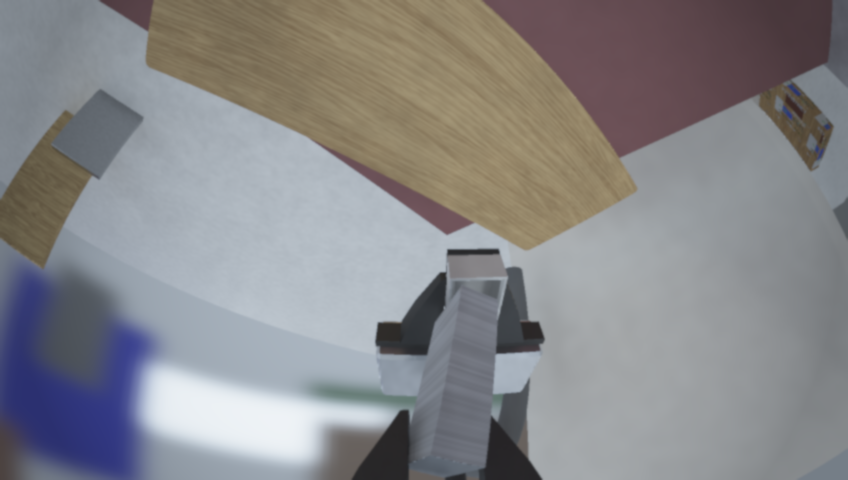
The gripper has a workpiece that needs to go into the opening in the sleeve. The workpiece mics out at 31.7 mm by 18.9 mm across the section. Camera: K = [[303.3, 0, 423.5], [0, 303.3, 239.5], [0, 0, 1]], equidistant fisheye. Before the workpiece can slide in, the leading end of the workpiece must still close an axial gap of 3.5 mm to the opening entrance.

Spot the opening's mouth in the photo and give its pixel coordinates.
[475, 307]

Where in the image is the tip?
[464, 312]

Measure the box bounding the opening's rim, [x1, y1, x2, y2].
[451, 281, 501, 329]

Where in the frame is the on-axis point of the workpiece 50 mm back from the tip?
[450, 405]

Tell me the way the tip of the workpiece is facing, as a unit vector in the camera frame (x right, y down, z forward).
[0.20, -0.57, 0.80]

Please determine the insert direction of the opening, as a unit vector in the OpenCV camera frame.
[0.00, -0.58, 0.81]

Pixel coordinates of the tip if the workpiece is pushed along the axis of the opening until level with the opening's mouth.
[464, 306]

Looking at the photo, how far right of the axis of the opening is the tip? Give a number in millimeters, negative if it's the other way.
-5.3

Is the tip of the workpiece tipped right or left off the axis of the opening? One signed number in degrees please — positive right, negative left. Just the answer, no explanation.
11

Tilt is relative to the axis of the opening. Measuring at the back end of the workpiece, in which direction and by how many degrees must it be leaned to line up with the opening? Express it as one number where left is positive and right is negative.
-11°

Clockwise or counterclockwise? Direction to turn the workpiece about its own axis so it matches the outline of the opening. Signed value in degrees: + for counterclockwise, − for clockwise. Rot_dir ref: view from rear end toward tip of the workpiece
22

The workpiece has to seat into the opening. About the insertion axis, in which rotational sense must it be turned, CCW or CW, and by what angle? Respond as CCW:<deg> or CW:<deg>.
CCW:22

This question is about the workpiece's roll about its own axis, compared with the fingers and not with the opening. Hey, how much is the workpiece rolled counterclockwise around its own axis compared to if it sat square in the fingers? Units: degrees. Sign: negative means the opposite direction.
-22

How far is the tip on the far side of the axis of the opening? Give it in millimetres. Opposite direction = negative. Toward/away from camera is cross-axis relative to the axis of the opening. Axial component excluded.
-1.8

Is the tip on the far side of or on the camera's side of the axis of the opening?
camera's side

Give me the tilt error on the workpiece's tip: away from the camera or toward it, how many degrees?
Away from the camera, 2°

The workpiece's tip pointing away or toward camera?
away

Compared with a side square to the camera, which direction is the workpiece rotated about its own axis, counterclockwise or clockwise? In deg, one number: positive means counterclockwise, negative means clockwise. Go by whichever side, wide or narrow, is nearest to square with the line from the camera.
-21
